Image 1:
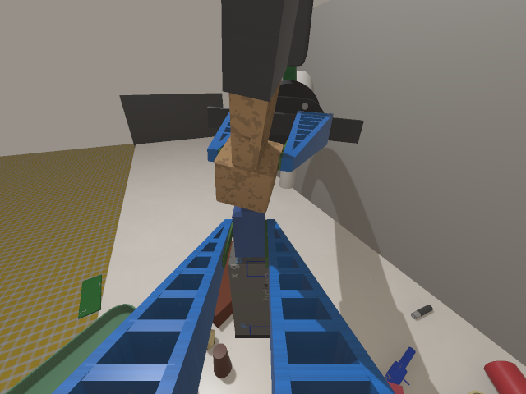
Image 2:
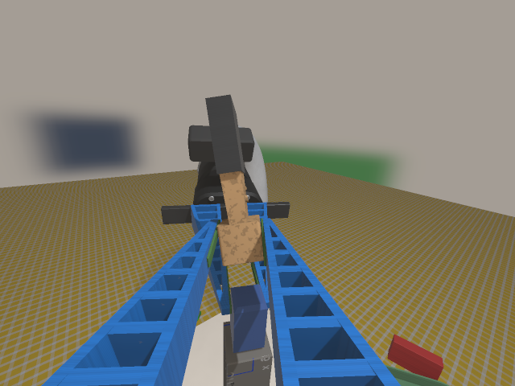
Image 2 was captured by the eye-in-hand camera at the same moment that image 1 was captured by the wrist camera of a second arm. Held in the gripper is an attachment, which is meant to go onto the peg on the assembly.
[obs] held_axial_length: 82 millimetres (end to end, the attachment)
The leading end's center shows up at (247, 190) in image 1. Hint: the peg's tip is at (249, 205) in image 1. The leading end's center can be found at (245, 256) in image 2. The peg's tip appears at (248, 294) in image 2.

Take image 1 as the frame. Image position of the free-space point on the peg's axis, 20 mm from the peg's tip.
(248, 169)

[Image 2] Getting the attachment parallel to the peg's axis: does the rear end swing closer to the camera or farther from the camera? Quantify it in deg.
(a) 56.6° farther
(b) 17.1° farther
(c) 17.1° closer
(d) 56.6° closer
c

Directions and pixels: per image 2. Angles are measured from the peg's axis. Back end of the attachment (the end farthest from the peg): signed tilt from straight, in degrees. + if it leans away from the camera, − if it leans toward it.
17.1°

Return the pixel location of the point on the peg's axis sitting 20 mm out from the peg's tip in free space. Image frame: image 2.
(250, 263)

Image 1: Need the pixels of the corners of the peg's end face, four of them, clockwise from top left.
(238, 199), (261, 199), (261, 211), (235, 211)

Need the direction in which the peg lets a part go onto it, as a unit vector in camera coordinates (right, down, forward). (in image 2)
[-0.05, 0.94, 0.33]

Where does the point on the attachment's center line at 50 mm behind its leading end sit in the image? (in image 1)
(260, 62)

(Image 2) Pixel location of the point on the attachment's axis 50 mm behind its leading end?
(231, 165)

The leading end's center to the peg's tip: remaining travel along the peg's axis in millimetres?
15.0 mm

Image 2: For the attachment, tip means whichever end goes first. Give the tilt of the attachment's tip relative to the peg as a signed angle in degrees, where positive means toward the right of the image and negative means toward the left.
+10.8°

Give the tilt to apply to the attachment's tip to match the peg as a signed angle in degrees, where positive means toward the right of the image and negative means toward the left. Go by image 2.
-10.8°

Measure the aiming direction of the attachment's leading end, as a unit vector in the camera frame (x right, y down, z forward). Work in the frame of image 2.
[0.14, 0.99, 0.05]

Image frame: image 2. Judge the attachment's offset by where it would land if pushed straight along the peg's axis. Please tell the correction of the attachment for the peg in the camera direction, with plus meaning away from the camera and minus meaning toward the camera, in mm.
-12.2 mm

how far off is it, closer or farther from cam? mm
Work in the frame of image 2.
farther, 12.2 mm

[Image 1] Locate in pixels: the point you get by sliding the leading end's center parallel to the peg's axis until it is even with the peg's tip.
(248, 218)

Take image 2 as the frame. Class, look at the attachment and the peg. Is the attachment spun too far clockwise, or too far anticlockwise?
clockwise

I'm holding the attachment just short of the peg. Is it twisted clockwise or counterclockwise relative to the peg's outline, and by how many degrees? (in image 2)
Clockwise, 11.8 degrees.

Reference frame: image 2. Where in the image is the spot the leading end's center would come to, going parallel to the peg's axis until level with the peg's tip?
(244, 278)

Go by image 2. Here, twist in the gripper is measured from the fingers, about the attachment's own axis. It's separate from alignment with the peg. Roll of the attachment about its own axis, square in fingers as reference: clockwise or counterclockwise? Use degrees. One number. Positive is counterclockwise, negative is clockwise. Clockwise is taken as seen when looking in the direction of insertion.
-1.2
